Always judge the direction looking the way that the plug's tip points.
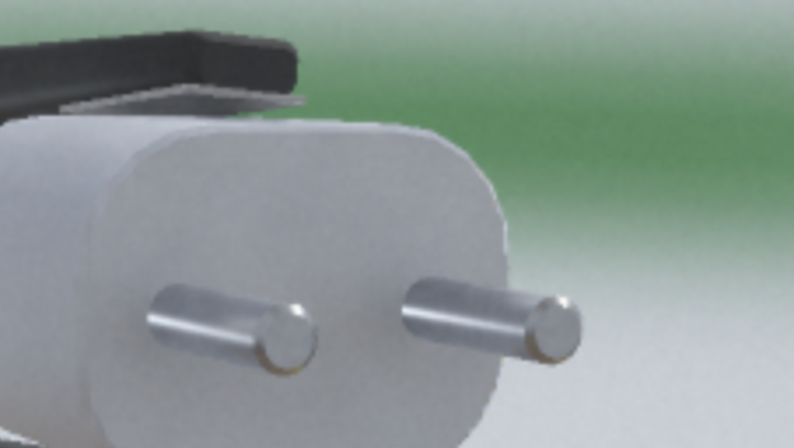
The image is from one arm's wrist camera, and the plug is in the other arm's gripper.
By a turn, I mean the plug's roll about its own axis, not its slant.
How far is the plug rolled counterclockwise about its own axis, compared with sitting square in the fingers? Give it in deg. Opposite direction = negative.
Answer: -5
